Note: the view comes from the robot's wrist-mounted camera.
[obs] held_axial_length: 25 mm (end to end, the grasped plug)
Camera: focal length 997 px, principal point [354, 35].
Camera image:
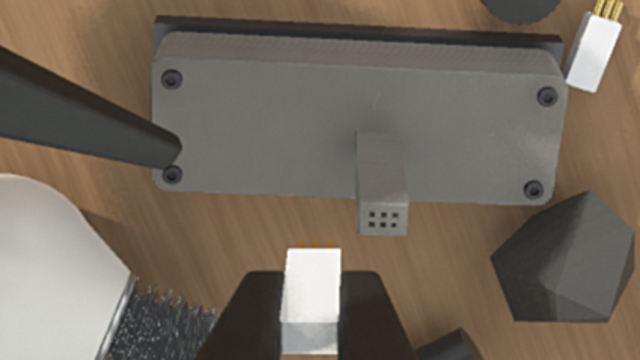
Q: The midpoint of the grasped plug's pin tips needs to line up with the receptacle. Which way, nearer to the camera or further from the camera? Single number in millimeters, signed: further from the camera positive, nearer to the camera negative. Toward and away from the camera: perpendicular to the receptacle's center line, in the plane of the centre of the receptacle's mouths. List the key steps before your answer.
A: Tip at [315, 246], receptacle at [383, 220]
Gap along the axis ≈ 44.5 mm
Pushed straight in, it lands at [318, 128]
Its miss has a component of 94.0 px nearer to the camera
Scale that way ≈ 4.01 px/mm
Offset = 94.0 / 4.01 = 23.4 mm
Final answer: 23.4
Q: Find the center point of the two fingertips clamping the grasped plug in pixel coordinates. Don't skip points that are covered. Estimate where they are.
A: [312, 287]
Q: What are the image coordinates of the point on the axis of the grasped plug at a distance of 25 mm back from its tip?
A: [309, 336]
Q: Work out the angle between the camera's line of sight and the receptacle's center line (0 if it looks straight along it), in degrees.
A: 32°
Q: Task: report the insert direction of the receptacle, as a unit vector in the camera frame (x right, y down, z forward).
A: [-0.03, -0.37, 0.93]
